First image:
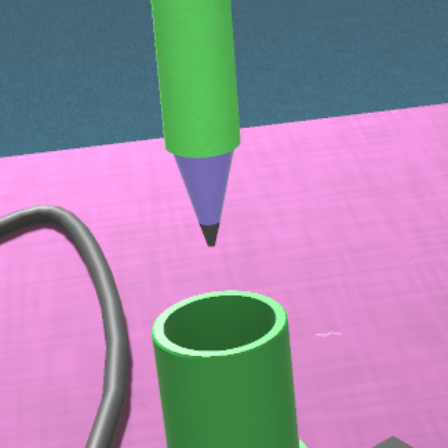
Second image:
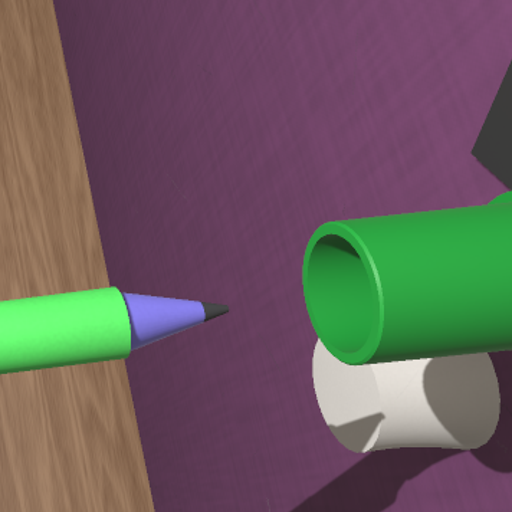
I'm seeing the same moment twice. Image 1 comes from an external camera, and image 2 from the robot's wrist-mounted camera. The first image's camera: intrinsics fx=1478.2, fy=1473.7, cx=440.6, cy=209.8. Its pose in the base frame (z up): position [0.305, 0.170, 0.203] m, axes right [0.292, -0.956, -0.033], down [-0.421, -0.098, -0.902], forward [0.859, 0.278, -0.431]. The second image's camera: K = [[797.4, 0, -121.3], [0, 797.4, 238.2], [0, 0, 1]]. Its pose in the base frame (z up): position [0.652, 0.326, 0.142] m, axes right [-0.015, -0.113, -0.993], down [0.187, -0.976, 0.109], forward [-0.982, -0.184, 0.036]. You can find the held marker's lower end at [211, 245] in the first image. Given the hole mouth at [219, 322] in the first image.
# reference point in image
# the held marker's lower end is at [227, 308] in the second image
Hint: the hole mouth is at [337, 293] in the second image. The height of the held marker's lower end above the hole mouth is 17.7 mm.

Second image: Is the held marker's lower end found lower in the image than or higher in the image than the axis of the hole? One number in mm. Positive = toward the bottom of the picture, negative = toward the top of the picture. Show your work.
Leading end at [227, 308], hole at [337, 293]
Gap along the axis ≈ 17.7 mm
Pushed straight in, it lands at [328, 298]
Its miss has a component of 3.8 px toward the bottom of the picture
Scale that way ≈ 5.77 px/mm
Offset = 3.8 / 5.77 = 0.7 mm
=> 0.7
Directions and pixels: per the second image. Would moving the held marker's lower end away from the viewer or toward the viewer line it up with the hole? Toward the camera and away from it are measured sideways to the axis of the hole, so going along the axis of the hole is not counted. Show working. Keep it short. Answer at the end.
The second image: leading end at [227, 308], hole at [337, 293]
The first image: leading end at [211, 245], hole at [219, 322]
Let g be the gap along the axis, d the offset away from the second image's camera, and s the offset downward in the second image
s ≈ 0.7 mm
In the second image it looks 17.4 mm out along the axis: 0.89 g + 0.46 d = 17.4
In the first image it looks 13.7 mm out along the axis: 0.87 g - 0.48 d - 0.08 s = 13.7
Solving: g = 17.7 mm, d = 3.5 mm
=> toward
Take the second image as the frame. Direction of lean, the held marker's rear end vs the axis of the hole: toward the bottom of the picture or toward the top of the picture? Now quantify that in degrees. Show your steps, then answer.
Leading end at [227, 308]
30 mm back along its center line: [60, 330]
If it were straight, that would be at [58, 326]
The difference has a component of 3.7 px toward the bottom of the picture
At about 5.63 px/mm, that's 3.7 / 5.63 = 0.7 mm
Its rear end leans asin(0.7 / 30) = 1° that way, so its leading end points toward the top of the picture
=> 1° down
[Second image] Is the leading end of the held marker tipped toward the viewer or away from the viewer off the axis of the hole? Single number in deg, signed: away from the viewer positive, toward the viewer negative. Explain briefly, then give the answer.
If it were straight, the held marker would be seen about 69° from end-on
It's seen about 68° from end-on
Its rear end leans 69 - 68 = 1° toward the viewer, so its leading end points away from the viewer
=> 1
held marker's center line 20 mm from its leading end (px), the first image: [202, 140]
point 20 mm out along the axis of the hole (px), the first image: [208, 224]
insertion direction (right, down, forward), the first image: [0.03, 0.90, 0.43]
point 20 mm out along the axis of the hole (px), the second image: [221, 305]
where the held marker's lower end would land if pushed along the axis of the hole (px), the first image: [221, 332]
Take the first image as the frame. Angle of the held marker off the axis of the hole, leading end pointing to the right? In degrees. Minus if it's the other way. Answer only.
-1
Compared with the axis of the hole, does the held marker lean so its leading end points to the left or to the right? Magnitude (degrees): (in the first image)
1° left
